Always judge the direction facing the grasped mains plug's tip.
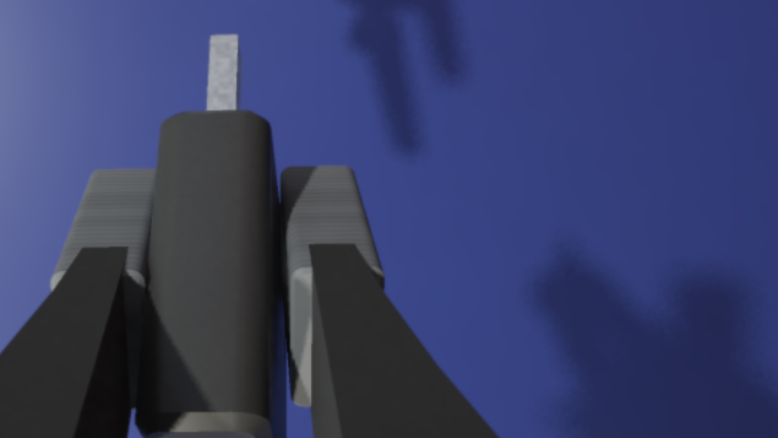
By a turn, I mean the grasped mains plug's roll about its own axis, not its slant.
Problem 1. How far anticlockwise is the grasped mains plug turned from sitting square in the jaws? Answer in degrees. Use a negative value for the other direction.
-4.3
